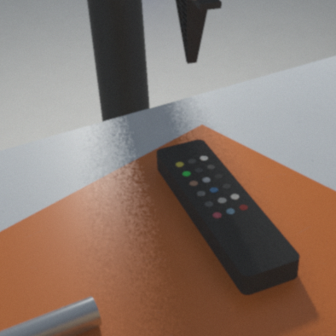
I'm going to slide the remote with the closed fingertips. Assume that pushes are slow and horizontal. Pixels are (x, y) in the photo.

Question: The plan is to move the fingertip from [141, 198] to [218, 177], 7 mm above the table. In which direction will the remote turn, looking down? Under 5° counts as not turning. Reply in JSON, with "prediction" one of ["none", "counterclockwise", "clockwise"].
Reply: {"prediction": "clockwise"}
